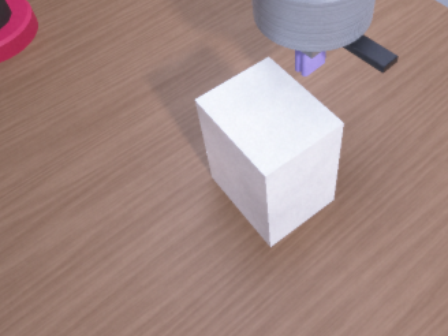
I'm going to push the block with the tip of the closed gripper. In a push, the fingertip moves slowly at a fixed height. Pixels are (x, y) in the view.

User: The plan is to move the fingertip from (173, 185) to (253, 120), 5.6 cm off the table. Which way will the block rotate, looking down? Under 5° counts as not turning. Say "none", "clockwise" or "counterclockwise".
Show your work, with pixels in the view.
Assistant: In the view, it goes mostly right.
The center of mass is at (269, 153). Projected to the push's height, it's at (269, 145).
The push's line passes above the center of mass.
Pushing right, above the center of mass, turns it clockwise.
Answer: clockwise
